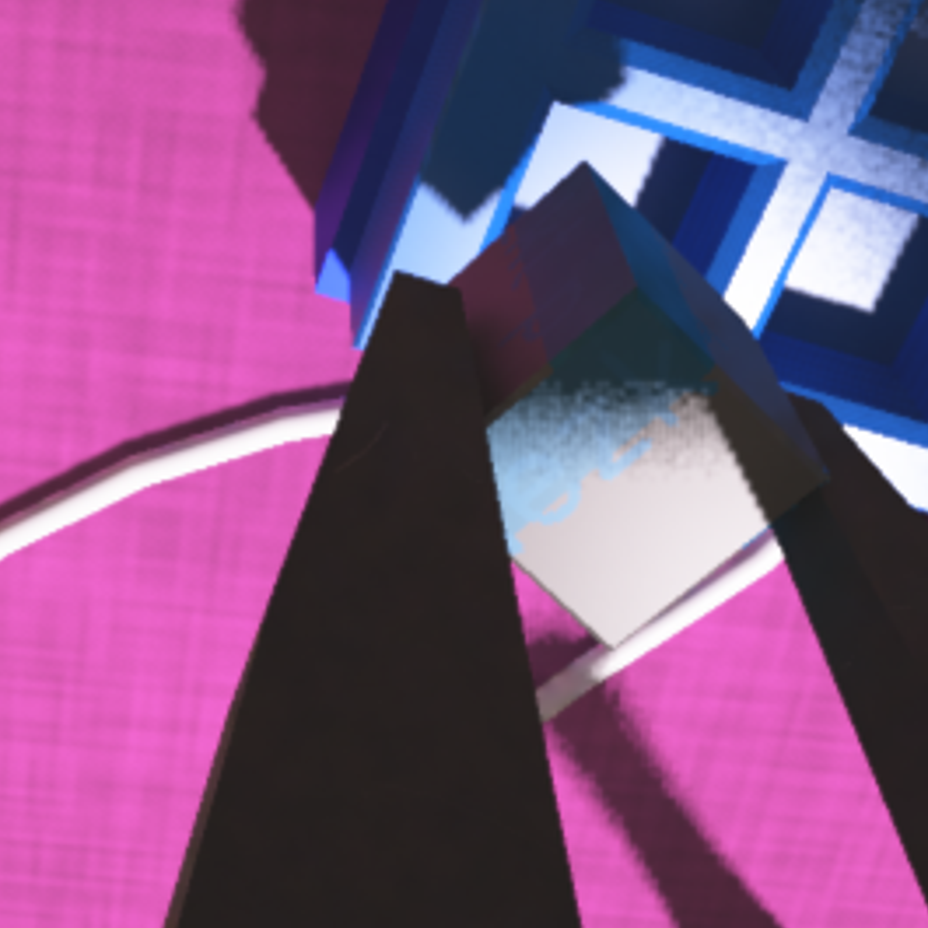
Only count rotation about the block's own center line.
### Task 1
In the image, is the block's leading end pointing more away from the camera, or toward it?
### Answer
away
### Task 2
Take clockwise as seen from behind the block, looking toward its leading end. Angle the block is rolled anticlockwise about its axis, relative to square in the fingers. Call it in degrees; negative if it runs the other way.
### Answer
-26.8
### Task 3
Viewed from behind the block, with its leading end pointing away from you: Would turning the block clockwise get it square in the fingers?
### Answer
no
